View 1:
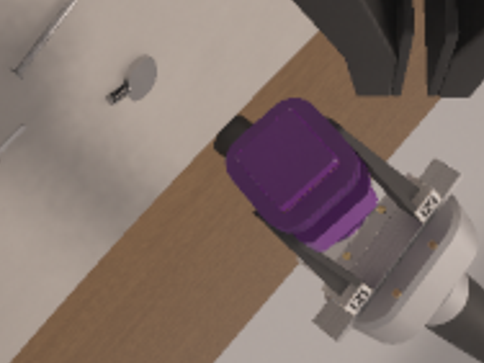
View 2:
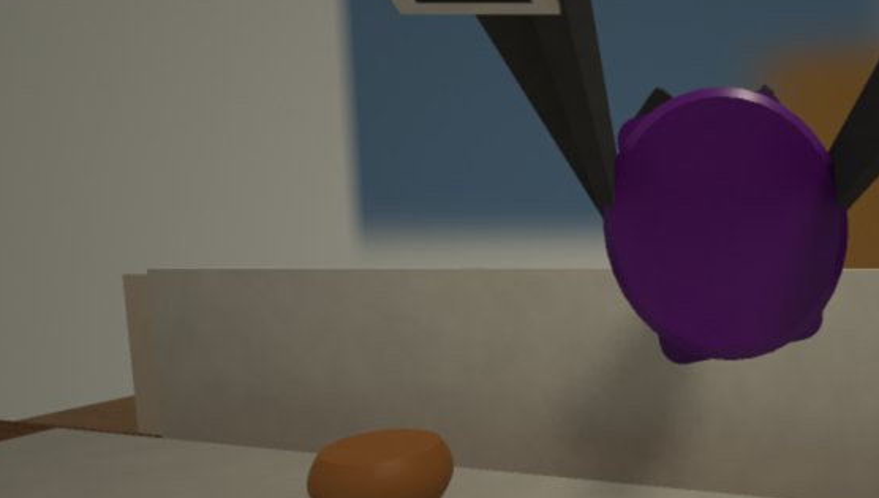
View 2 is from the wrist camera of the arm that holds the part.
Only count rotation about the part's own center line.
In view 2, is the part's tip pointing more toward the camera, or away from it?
away
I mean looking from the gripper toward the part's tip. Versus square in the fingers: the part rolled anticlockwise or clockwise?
anticlockwise
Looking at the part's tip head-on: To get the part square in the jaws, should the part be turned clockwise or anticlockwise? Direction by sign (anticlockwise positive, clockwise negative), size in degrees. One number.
12
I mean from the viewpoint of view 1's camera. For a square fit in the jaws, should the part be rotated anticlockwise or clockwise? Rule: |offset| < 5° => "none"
anticlockwise
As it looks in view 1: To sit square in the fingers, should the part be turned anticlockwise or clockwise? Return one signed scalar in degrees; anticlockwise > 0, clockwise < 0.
12
